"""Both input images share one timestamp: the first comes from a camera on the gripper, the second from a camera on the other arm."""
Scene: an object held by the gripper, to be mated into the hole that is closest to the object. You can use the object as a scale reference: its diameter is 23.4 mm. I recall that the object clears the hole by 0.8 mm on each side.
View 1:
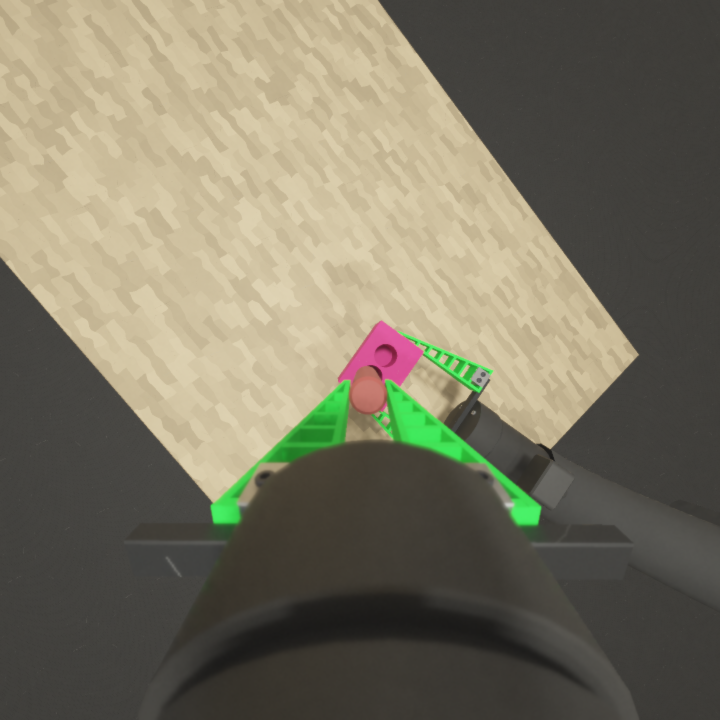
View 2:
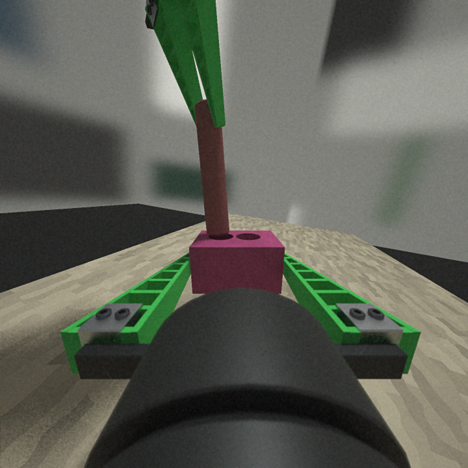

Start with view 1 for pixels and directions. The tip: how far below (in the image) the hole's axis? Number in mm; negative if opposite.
0.1
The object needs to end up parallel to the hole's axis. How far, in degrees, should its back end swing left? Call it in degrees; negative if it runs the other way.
-6
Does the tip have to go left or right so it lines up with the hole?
right
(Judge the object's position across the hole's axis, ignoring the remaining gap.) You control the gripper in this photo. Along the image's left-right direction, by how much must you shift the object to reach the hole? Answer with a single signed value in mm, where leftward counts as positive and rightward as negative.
-5.2 mm
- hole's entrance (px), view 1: [371, 376]
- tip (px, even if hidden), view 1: [366, 377]
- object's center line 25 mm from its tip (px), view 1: [366, 379]
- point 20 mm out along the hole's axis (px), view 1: [373, 378]
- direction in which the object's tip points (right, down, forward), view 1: [0.01, -0.03, 1.00]
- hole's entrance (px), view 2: [221, 236]
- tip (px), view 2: [218, 234]
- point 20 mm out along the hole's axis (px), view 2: [220, 216]
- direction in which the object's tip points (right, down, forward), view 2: [0.07, 0.98, 0.18]
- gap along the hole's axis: 1.2 mm
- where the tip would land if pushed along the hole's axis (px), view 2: [218, 235]
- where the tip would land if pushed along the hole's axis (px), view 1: [366, 376]
